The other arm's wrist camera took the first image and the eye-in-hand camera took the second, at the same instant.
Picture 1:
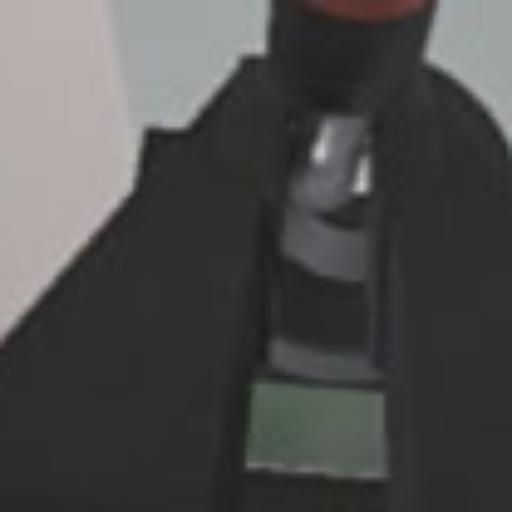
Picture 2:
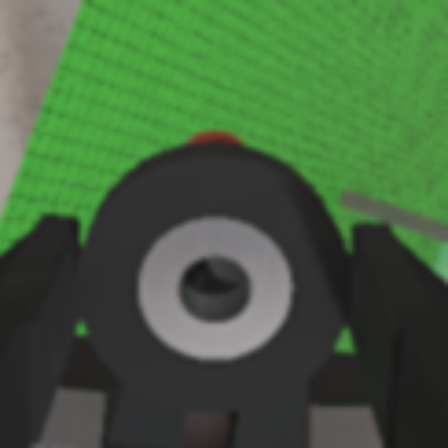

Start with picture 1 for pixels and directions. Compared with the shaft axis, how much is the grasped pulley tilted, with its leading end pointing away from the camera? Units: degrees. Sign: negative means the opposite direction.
-3
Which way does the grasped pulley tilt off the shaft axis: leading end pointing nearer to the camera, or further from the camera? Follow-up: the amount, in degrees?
nearer, 3°
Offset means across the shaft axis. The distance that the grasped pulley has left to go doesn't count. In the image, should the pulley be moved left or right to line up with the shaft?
Left
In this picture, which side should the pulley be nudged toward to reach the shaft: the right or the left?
It should be nudged toward the left.
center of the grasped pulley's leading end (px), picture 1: [351, 190]
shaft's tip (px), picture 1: [321, 178]
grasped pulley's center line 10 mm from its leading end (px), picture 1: [346, 218]
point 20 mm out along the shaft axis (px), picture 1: [310, 241]
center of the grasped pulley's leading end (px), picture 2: [212, 263]
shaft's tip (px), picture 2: [234, 258]
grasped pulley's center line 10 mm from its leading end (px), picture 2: [214, 283]
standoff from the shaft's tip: 1 mm
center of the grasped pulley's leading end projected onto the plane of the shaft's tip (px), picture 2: [212, 261]
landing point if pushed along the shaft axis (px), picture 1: [352, 185]
